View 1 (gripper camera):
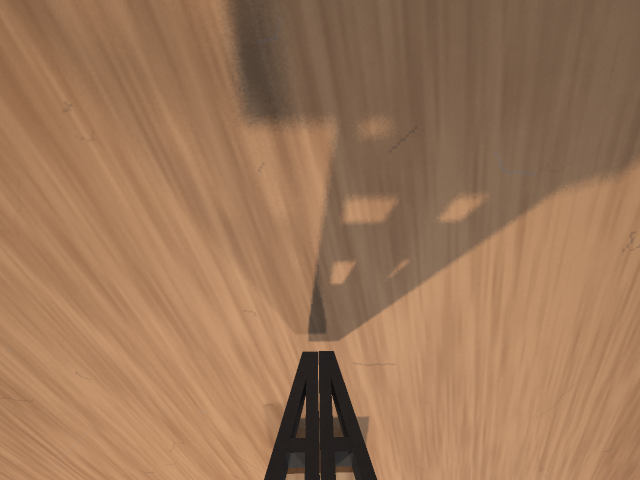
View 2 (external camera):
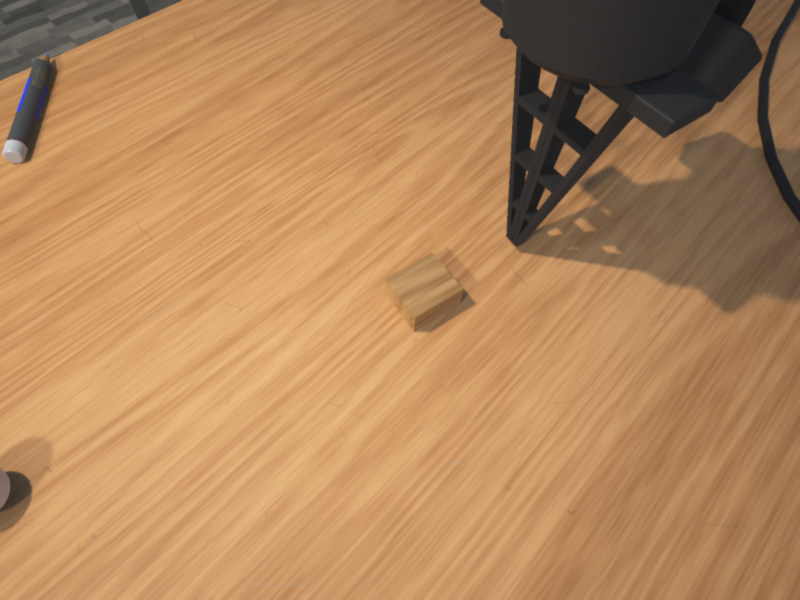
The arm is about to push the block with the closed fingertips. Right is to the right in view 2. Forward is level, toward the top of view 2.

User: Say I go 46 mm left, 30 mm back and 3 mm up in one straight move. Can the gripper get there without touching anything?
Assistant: No
